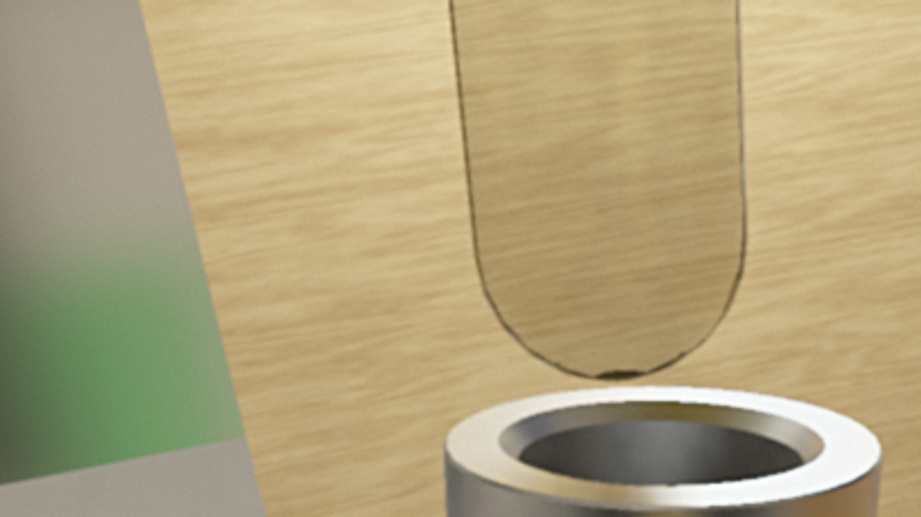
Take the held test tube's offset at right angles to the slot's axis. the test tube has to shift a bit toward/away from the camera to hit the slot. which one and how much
toward, 2.0 mm
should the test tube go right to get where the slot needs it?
yes
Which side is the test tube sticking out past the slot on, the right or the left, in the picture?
left
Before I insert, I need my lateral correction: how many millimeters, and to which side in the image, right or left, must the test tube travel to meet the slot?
4.3 mm, right
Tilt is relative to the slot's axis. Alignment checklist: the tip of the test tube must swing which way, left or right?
left
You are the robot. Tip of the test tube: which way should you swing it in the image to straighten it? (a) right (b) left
b
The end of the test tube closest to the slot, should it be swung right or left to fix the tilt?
It should be swung left.
